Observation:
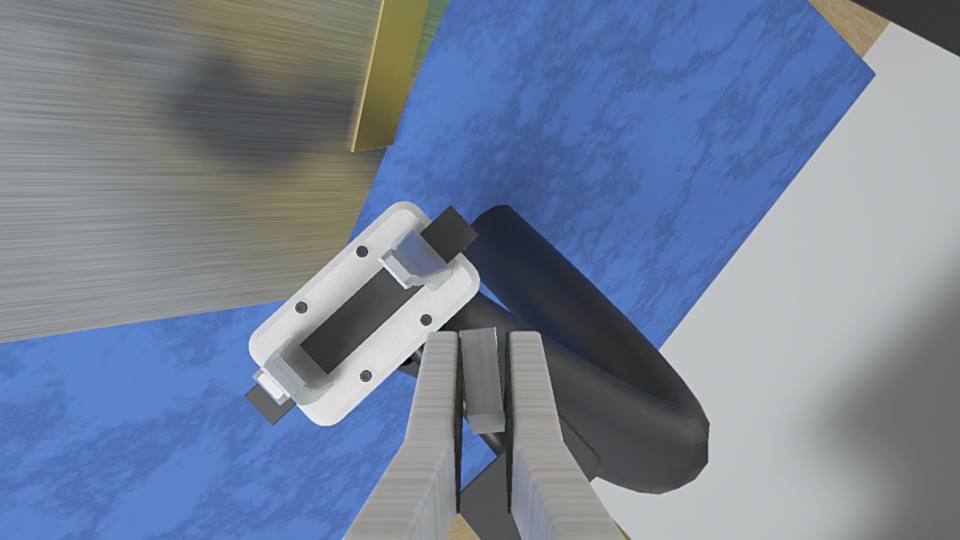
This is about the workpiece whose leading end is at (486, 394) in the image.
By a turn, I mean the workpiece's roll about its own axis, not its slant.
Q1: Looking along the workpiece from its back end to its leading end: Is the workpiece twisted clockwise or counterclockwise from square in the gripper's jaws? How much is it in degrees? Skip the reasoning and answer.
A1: counterclockwise, 5°
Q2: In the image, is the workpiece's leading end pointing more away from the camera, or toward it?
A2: away
